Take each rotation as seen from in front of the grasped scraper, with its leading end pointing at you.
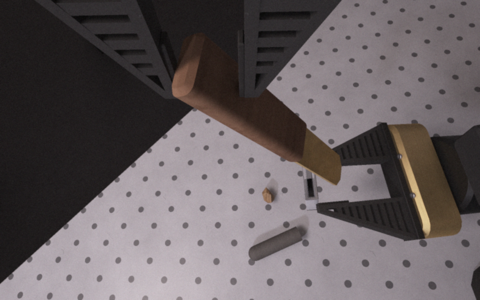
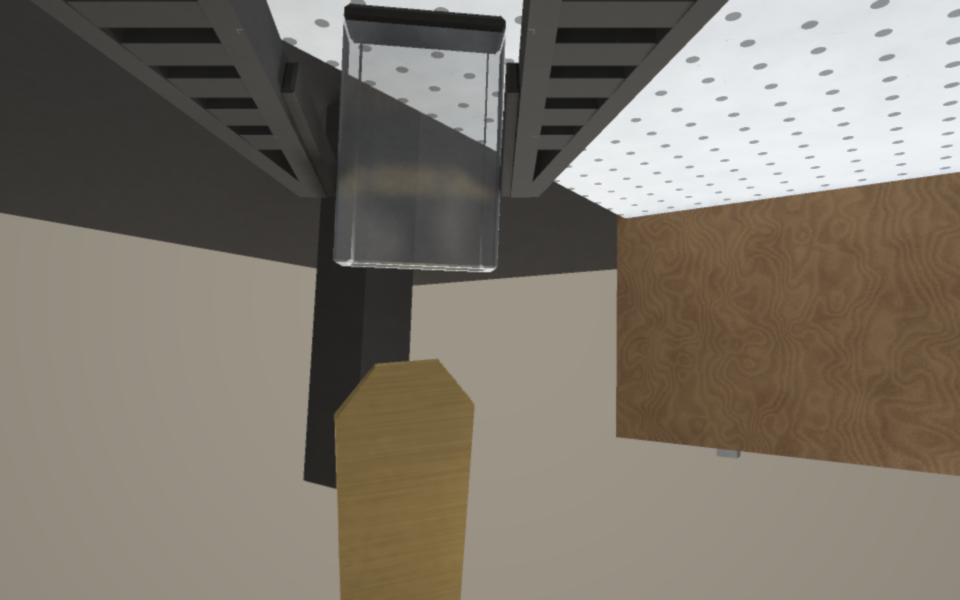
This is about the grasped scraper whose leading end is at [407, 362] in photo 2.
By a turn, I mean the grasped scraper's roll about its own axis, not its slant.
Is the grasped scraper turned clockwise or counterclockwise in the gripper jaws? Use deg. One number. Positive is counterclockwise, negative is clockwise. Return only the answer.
13

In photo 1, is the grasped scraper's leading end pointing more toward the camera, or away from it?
Away

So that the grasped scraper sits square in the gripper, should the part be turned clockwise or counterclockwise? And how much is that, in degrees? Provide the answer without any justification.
Clockwise, 13 degrees
